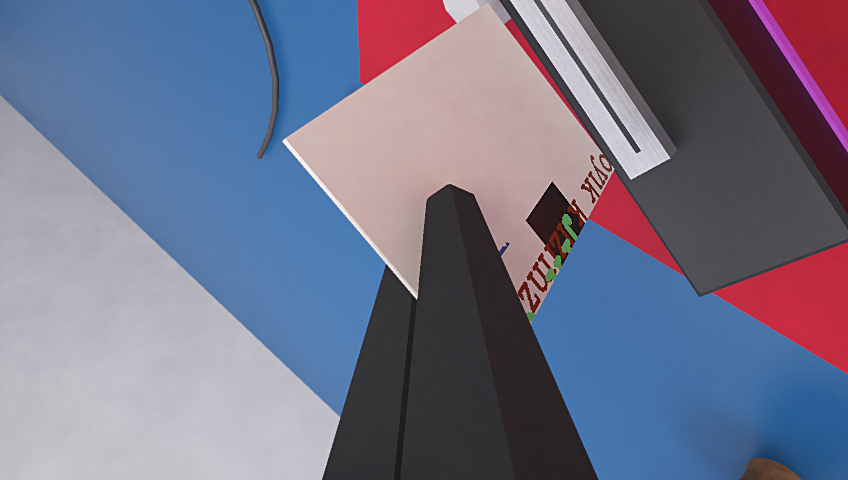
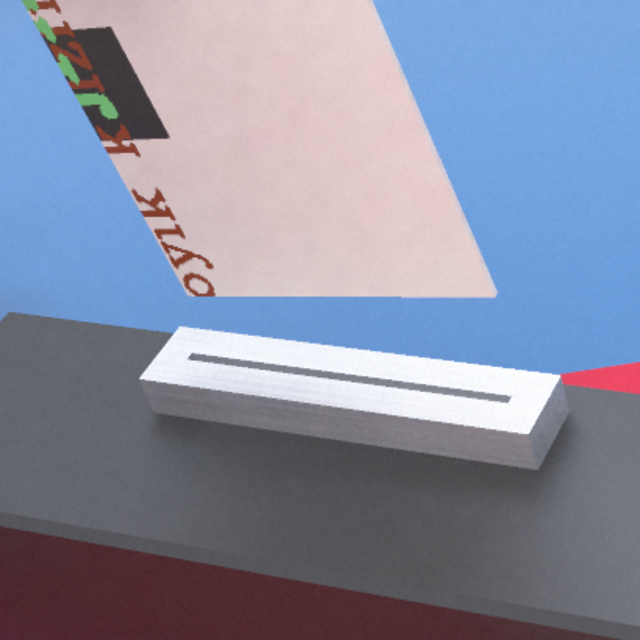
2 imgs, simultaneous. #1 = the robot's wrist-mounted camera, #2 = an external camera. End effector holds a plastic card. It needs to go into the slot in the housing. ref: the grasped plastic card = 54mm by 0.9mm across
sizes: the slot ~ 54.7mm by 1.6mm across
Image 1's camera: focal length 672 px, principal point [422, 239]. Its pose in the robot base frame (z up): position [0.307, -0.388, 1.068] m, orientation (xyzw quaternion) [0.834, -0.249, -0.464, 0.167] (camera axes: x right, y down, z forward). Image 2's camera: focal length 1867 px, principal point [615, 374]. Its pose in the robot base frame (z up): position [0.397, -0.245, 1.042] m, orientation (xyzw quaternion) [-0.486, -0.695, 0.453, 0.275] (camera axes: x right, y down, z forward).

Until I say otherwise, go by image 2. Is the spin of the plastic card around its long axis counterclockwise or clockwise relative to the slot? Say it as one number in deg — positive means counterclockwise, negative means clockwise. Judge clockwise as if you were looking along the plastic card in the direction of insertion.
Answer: 0
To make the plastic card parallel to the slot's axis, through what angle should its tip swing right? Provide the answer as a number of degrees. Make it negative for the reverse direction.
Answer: -7
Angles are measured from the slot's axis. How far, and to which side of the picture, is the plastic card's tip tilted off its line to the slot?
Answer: 7° to the right
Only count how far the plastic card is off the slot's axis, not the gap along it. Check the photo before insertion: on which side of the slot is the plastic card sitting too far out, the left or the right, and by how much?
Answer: The right, 2.8 mm
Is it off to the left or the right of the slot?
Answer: right
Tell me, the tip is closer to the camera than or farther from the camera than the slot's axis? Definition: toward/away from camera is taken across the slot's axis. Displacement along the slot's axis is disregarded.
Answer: Farther
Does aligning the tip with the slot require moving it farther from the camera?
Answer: No
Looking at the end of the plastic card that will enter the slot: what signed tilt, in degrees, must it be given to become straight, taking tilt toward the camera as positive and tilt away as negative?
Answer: -4°
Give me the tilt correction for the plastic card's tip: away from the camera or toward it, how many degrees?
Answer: Away from the camera, 4°
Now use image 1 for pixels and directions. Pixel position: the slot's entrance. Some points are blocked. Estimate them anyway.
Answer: [582, 67]
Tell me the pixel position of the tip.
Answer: [551, 88]
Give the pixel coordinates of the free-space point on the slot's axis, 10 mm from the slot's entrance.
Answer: [567, 76]
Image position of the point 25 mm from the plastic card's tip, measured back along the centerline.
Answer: [518, 125]
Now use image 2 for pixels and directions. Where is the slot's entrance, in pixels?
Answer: [344, 377]
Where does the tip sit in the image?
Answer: [336, 295]
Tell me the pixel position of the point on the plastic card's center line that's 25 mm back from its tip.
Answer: [267, 157]
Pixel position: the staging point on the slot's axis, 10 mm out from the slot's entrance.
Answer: [326, 326]
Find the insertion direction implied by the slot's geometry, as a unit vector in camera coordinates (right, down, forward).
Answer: [0.16, 0.74, 0.65]
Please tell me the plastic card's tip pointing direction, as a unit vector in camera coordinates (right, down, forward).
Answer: [0.29, 0.73, 0.61]
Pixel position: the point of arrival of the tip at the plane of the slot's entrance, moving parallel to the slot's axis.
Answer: [357, 357]
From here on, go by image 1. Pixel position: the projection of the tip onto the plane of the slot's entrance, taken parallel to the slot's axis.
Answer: [568, 77]
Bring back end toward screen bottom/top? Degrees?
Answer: Toward screen top, 5°
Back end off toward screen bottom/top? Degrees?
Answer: Toward screen bottom, 5°
